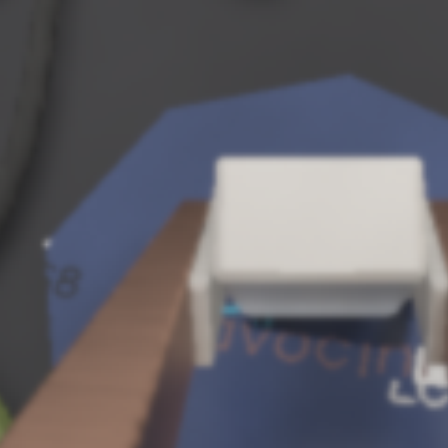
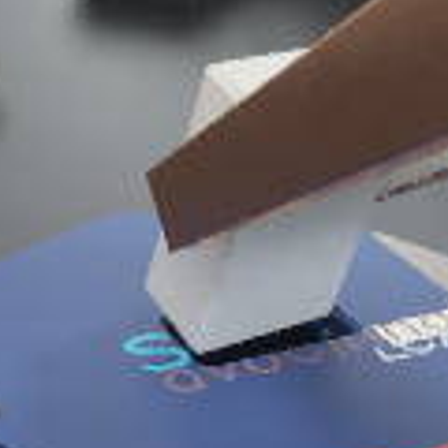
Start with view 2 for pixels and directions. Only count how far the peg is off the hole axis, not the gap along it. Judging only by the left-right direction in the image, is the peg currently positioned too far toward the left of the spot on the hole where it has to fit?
Yes
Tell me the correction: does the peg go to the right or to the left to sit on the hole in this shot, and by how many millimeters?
To the right, 3.8 millimeters
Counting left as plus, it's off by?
3.8 mm
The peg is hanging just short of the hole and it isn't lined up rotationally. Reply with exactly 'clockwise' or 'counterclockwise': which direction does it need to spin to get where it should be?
clockwise
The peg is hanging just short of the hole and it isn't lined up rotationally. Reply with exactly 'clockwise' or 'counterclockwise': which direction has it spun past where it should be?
counterclockwise
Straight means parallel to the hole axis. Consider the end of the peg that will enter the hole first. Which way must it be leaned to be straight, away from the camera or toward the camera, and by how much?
Toward the camera, 15°
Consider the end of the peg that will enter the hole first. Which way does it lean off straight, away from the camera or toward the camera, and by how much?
Away from the camera, 15°
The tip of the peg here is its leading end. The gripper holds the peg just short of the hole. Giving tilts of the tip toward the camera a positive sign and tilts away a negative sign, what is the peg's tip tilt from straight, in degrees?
-15°
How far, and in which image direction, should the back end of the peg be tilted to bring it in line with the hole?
13° to the left
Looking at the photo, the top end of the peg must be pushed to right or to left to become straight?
left
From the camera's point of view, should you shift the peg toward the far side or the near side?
The near side
